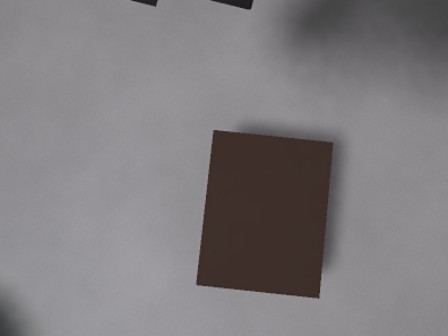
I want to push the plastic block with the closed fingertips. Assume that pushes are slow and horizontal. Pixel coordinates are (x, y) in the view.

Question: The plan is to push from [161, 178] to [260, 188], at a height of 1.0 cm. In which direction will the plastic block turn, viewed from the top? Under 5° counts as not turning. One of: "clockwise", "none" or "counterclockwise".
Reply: clockwise

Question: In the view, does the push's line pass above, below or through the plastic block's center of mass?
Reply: Above it

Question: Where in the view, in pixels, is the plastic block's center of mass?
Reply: [262, 213]

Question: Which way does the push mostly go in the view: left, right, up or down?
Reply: right
